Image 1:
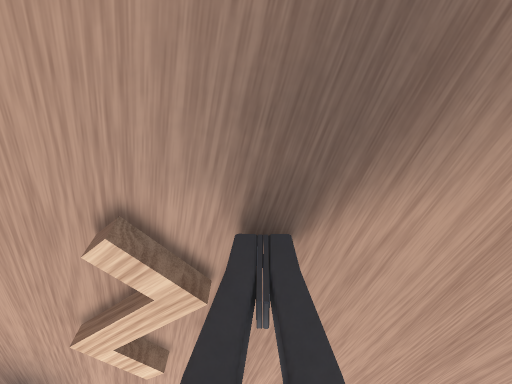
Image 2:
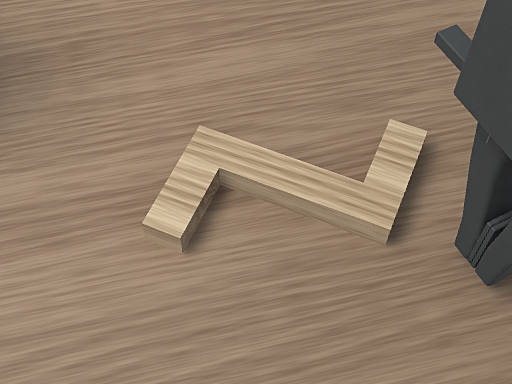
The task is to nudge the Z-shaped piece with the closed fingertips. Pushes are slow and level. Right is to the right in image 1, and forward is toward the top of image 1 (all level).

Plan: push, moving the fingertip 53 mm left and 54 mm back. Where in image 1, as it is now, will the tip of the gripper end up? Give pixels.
(165, 313)

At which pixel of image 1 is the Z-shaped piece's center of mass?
(136, 315)

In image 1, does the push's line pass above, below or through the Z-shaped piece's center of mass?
Below it

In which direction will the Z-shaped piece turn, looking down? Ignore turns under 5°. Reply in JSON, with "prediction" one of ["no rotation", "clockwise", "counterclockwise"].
{"prediction": "clockwise"}

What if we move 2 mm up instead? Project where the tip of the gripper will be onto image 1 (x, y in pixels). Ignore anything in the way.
(263, 252)

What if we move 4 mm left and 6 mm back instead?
(253, 256)
